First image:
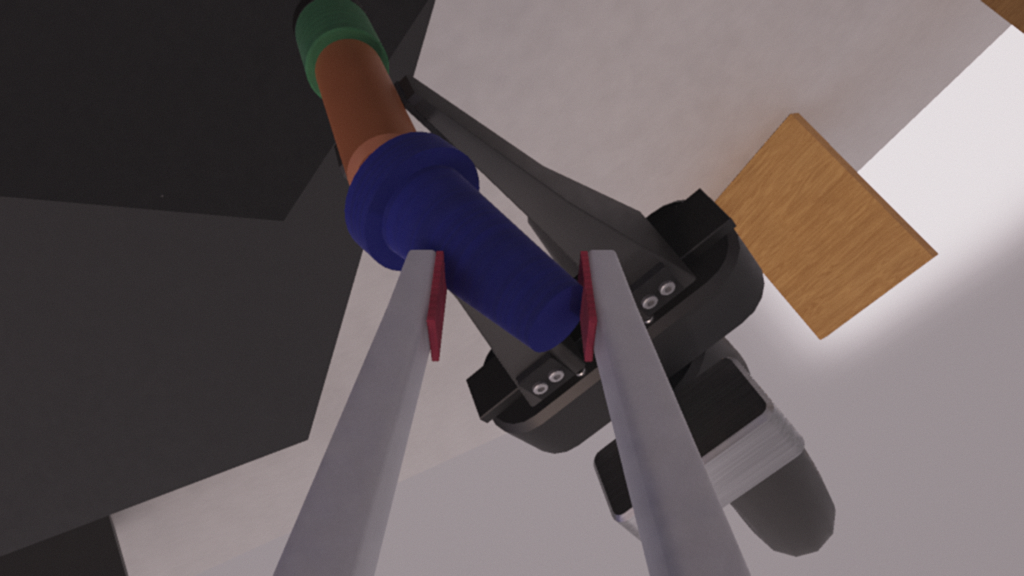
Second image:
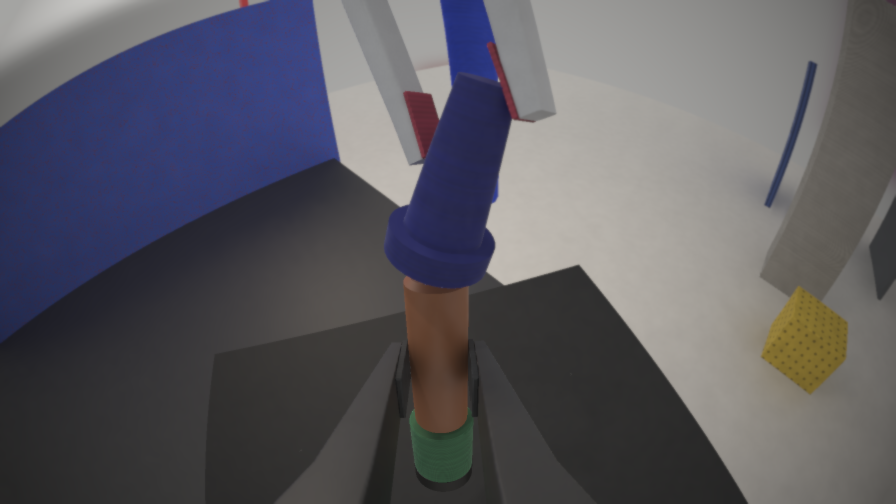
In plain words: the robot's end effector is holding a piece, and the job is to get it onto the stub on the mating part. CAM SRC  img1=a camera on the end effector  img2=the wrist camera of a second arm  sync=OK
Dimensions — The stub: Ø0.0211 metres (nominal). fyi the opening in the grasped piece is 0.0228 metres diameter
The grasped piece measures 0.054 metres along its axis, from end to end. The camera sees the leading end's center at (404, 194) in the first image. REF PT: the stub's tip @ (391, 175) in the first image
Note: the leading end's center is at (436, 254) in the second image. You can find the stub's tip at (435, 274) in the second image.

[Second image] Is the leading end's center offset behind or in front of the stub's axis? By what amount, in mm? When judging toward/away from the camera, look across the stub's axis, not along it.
1.7 mm in front
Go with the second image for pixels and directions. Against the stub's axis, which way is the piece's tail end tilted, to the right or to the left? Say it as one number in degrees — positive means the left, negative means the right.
-15
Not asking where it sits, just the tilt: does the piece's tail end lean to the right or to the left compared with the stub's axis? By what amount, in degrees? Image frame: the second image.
15° right
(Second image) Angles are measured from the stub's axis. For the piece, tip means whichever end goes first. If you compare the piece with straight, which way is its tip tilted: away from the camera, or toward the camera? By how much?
Away from the camera, 15 degrees
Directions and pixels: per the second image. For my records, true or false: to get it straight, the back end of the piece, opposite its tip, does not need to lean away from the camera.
False
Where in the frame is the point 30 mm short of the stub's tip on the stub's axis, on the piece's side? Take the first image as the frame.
(421, 248)
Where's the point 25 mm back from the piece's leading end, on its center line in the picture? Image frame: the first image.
(468, 246)
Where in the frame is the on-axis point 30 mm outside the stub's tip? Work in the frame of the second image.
(432, 180)
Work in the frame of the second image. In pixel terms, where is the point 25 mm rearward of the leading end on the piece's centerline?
(457, 181)
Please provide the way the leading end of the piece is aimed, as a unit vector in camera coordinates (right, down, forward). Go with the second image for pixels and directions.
[-0.26, 0.80, 0.54]
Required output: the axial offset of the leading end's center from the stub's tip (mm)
7.5
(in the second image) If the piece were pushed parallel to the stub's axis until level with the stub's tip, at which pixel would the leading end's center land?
(436, 276)
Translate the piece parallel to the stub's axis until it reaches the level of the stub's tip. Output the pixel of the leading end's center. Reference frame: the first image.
(397, 178)
